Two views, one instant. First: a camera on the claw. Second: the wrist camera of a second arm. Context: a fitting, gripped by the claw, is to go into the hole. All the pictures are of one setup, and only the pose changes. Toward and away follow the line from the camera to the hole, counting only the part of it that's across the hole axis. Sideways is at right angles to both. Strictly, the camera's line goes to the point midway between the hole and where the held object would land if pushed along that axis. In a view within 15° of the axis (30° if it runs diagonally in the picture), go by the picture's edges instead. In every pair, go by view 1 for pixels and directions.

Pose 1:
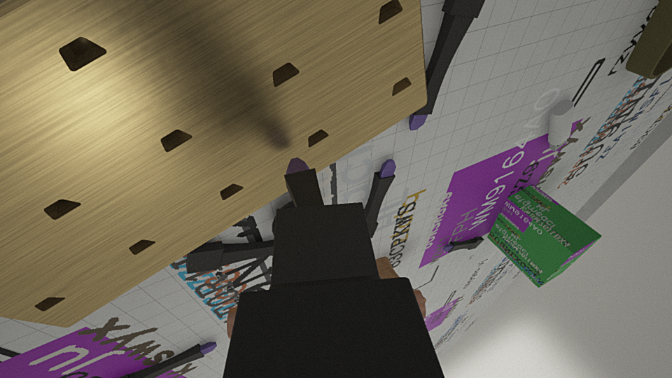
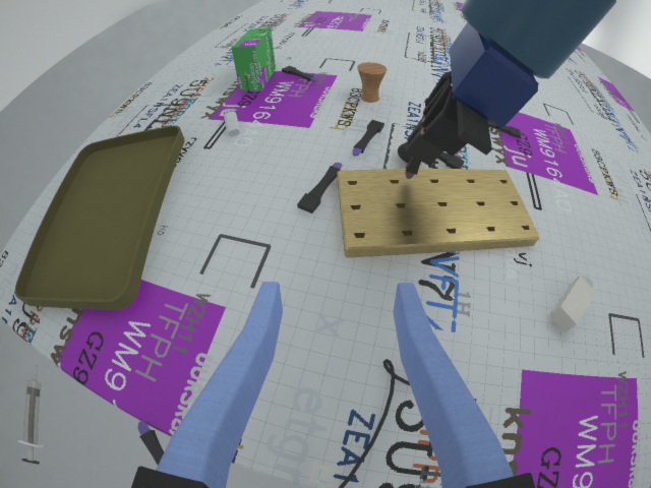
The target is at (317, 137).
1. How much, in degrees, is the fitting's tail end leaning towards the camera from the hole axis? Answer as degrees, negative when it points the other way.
4
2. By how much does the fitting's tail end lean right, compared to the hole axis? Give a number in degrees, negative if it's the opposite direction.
-8
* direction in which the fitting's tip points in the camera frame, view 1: [-0.30, -0.69, 0.66]
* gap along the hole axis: 4.6 mm

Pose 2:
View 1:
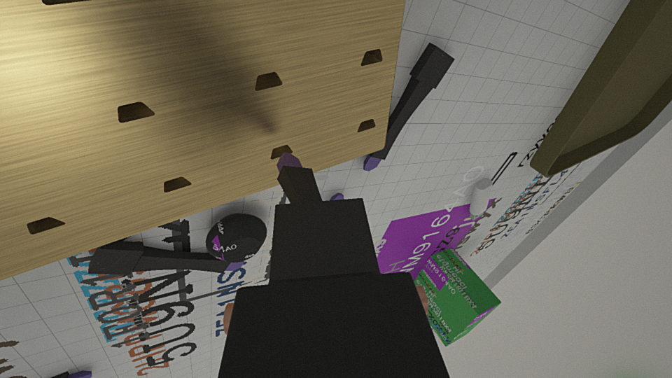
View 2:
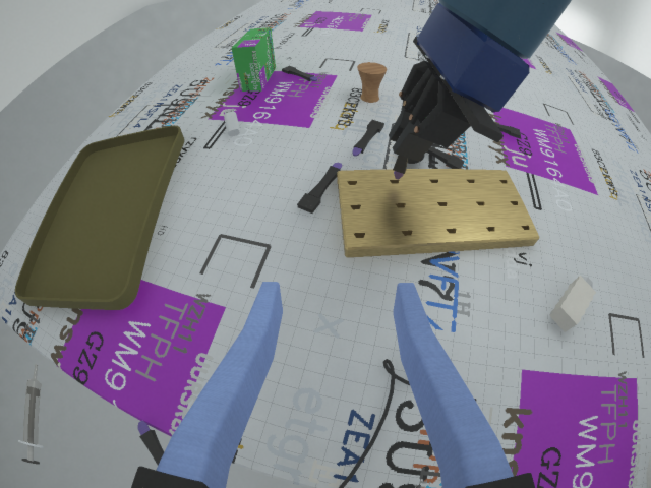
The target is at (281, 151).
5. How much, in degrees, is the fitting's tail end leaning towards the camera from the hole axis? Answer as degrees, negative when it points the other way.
-2
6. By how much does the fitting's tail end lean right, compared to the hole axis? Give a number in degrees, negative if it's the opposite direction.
-5
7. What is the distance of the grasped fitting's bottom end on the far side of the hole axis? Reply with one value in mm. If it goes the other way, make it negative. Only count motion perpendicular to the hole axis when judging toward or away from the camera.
-4.2
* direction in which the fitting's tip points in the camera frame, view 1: [-0.38, -0.71, 0.60]
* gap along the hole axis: 8.1 mm

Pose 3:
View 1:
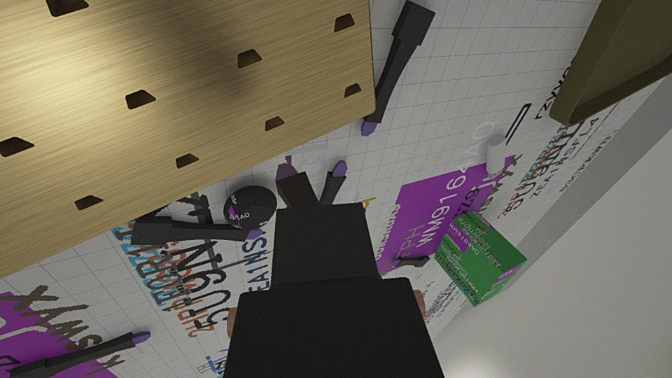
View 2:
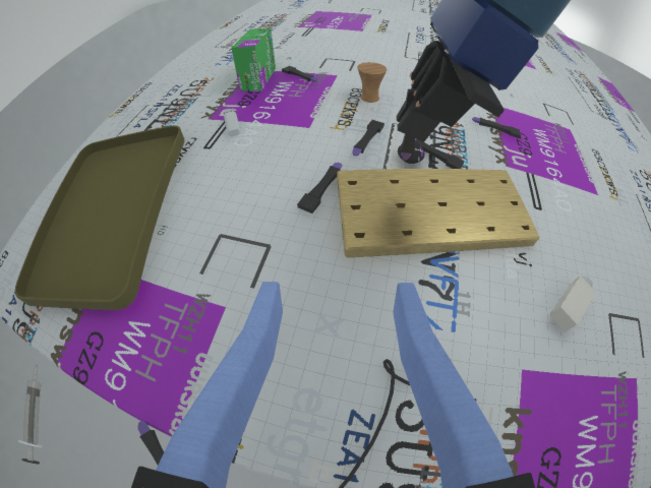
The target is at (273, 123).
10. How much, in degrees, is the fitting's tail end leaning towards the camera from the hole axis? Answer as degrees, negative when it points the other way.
1
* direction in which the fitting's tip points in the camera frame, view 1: [-0.44, -0.63, 0.64]
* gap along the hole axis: 26.6 mm
